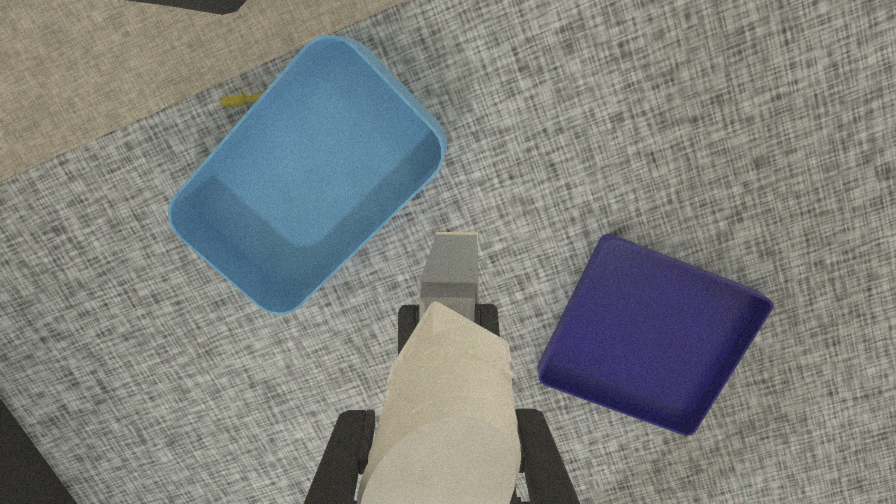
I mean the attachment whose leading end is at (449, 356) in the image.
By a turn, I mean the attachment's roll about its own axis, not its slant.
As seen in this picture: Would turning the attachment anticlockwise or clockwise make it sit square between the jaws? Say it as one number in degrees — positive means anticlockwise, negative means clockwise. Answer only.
31
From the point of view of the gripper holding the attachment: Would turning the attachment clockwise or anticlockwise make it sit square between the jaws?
anticlockwise
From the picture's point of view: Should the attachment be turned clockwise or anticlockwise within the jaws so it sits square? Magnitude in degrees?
anticlockwise, 31 degrees
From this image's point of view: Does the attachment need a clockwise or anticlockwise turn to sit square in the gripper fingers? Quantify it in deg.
anticlockwise, 31 degrees
